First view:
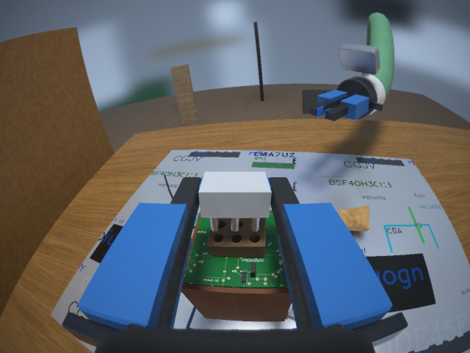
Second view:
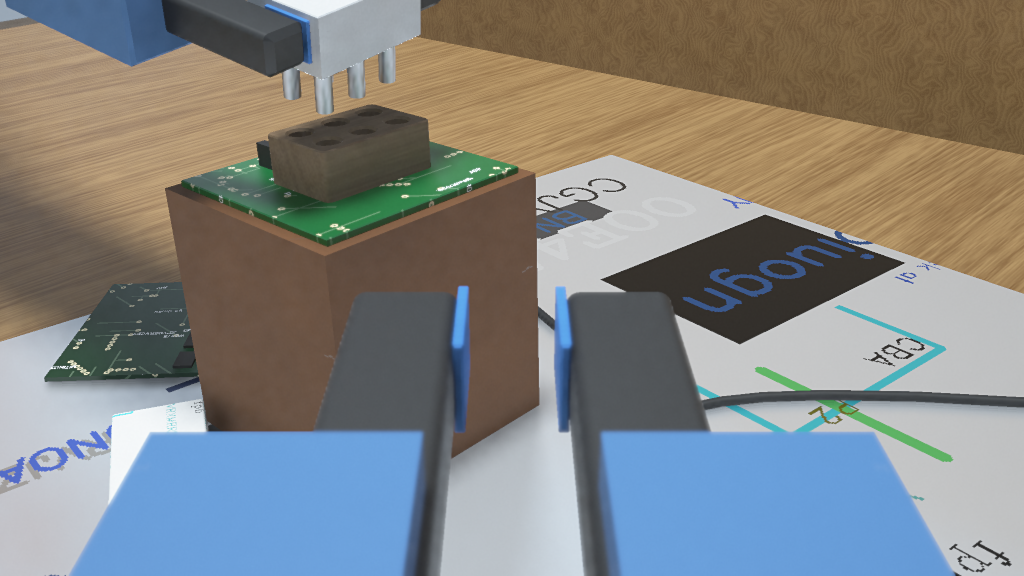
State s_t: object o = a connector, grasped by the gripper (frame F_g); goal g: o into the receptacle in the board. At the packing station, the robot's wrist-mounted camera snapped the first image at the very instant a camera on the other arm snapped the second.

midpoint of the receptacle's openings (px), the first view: [237, 230]
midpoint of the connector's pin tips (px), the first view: [234, 223]
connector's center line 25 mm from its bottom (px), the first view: [234, 187]
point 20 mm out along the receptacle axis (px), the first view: [233, 209]
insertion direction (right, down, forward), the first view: [0.12, 0.80, 0.58]
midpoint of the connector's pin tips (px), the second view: [340, 87]
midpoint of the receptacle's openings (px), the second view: [349, 126]
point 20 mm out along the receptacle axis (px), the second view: [341, 53]
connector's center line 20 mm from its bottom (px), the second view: [337, 17]
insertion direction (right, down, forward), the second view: [0.03, 0.90, 0.44]
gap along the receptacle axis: 10 mm
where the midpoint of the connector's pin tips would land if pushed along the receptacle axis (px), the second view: [344, 124]
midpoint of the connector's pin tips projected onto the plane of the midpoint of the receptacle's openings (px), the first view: [236, 233]

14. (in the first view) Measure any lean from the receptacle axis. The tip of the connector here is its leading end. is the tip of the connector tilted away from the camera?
no

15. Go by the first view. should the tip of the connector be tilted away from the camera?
yes

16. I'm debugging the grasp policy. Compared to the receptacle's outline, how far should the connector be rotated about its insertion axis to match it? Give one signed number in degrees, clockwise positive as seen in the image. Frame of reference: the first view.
6°

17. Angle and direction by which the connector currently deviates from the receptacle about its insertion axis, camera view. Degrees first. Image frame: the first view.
6° counterclockwise

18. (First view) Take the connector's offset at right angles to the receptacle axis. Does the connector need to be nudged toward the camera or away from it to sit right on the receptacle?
Away from it

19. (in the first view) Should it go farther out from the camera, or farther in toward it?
Farther out from the camera, 2 mm.

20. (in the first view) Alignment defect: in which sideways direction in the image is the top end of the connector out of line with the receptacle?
Right

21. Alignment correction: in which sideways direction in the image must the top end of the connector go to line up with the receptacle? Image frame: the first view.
Left

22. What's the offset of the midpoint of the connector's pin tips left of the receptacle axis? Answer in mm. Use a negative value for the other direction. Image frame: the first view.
1

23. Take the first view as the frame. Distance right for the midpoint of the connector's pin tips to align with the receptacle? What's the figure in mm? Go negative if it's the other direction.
1

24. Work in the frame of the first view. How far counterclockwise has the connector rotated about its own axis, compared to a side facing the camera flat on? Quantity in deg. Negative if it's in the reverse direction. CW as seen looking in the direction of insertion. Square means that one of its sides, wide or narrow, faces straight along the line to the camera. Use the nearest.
0

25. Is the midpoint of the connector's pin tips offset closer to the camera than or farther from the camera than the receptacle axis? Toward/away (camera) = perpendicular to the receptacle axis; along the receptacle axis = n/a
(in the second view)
farther

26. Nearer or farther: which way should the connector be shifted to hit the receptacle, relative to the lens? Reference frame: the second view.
Nearer
